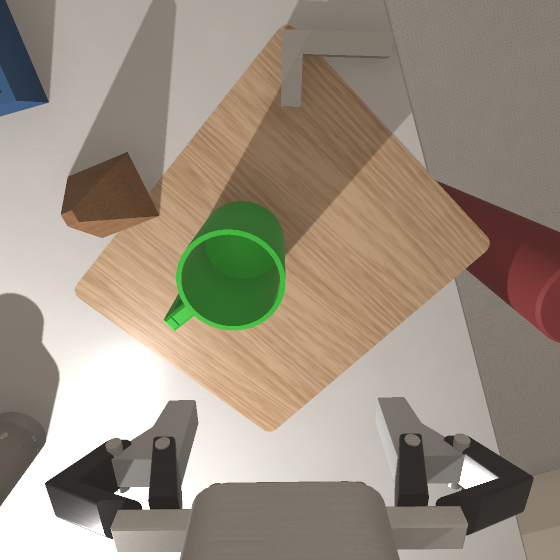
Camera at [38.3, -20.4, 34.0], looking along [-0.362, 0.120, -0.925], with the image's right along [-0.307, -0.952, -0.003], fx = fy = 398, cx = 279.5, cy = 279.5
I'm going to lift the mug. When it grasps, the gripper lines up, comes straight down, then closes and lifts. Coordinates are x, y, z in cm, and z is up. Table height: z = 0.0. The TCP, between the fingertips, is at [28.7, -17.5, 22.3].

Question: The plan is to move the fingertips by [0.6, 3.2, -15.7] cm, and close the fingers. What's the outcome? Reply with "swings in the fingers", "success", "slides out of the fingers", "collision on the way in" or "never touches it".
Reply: collision on the way in

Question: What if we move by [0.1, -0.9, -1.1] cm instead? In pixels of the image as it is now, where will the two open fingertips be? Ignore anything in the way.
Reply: [224, 385] and [392, 383]

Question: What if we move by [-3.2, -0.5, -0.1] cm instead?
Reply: [239, 467] and [405, 465]
